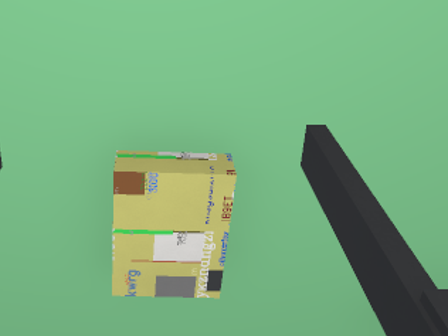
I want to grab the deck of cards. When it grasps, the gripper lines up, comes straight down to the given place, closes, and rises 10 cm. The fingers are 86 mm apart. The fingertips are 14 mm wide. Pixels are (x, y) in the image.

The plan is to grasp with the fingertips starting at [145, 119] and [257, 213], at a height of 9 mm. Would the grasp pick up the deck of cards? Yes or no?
No
